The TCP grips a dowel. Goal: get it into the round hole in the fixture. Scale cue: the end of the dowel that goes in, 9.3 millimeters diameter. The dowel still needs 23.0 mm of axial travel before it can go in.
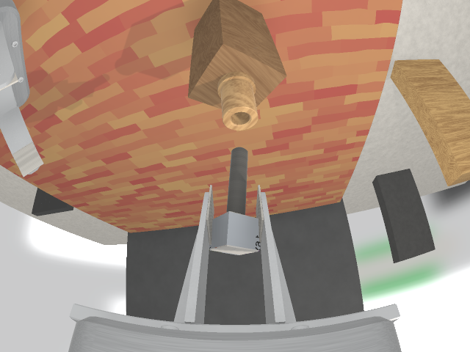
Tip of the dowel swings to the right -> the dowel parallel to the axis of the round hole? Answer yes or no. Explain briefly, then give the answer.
Tip at [239, 150]
50 mm back along its center line: [234, 239]
If it were straight, that would be at [248, 238]
The difference has a component of 14.5 px to the left
At about 2.12 px/mm, that's 14.5 / 2.12 = 6.8 mm
Its back end leans asin(6.8 / 50) = 8° that way, so its tip points to the right
=> no
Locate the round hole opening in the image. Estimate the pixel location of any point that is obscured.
[240, 119]
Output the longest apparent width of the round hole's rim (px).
19
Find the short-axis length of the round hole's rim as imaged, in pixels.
13
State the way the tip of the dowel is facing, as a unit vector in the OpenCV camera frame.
[0.06, -0.88, 0.47]
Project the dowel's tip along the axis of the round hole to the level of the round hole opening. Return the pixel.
[236, 119]
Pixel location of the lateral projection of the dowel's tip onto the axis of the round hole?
[244, 150]
